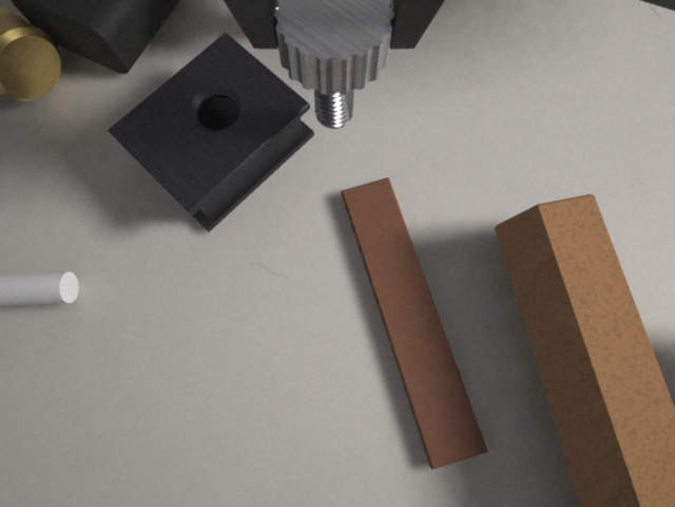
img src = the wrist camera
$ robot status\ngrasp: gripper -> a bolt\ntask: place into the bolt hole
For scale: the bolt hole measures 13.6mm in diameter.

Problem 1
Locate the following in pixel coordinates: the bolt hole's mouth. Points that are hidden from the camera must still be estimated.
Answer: (215, 109)
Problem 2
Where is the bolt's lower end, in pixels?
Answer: (334, 114)
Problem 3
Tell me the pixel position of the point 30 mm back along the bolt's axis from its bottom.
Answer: (334, 35)
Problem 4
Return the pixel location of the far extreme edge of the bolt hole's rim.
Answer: (210, 92)
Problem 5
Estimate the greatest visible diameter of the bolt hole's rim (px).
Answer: 40 px
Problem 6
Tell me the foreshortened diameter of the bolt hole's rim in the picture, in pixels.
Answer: 34 px
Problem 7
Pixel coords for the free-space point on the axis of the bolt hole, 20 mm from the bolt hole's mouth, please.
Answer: (194, 69)
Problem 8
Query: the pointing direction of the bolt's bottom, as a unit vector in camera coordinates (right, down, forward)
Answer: [0.00, 0.36, 0.93]
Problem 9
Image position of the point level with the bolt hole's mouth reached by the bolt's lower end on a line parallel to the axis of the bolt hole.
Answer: (334, 125)
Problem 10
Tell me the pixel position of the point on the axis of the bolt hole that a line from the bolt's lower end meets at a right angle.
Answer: (209, 97)
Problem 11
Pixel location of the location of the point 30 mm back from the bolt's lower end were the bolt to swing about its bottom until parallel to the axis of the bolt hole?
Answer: (329, 45)
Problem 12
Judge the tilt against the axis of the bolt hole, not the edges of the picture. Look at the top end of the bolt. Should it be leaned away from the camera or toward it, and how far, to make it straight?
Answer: Toward the camera, 5 degrees
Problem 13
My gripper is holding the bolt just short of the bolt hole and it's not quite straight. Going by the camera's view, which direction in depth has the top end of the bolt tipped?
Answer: Away from the camera
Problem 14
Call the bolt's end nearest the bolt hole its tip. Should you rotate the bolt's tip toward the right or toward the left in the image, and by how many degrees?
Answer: Toward the right, 4°
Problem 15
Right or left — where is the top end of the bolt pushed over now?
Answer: It is pushed over to the right.
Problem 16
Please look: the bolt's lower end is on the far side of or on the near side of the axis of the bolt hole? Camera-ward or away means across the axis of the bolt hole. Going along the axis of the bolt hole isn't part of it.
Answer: near side
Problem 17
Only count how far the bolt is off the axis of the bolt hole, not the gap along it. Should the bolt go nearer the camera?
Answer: No
